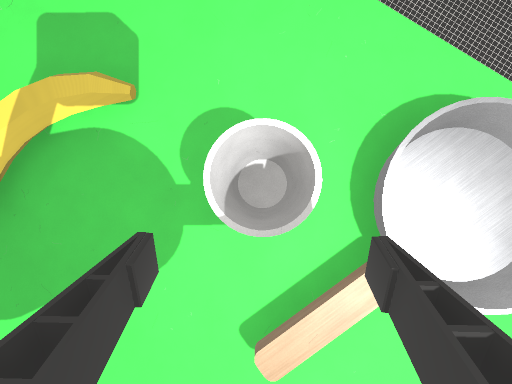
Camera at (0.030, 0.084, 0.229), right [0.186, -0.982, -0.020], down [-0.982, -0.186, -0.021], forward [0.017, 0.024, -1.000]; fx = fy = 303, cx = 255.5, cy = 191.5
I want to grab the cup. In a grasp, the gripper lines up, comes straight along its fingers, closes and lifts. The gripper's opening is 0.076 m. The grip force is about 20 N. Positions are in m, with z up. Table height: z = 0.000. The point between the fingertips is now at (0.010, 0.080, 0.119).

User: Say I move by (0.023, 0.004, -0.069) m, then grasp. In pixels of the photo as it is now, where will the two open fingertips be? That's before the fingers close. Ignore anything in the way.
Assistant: (197, 191) and (326, 193)

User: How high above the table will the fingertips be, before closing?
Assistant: 0.050 m

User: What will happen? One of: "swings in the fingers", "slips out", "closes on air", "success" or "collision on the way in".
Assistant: success
